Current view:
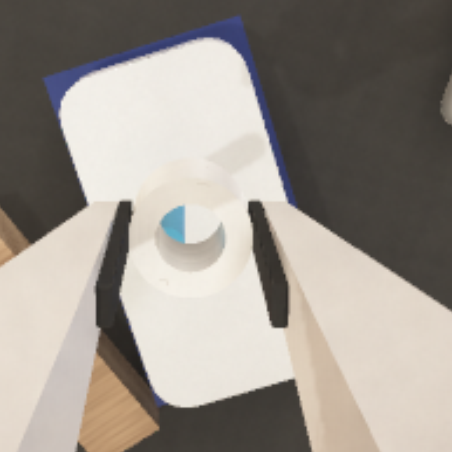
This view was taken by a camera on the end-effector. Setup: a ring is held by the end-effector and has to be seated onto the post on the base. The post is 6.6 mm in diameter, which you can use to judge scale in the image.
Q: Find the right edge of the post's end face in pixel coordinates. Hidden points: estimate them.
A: x=184, y=245

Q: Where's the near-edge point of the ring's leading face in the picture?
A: x=191, y=157

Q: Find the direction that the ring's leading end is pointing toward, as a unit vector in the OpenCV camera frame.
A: [0.00, -0.21, 0.98]

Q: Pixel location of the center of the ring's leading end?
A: x=190, y=213

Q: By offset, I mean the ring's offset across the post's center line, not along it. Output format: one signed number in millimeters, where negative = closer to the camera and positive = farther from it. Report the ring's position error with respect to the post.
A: -10.0

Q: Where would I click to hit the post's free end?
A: x=167, y=244

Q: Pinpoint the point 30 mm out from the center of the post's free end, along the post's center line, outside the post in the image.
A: x=163, y=300

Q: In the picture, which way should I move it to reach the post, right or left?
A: left

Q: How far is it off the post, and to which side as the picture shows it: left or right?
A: 3.9 mm to the right

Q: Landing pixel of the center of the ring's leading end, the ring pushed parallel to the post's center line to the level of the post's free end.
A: x=189, y=193

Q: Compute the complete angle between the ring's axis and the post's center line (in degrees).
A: 0
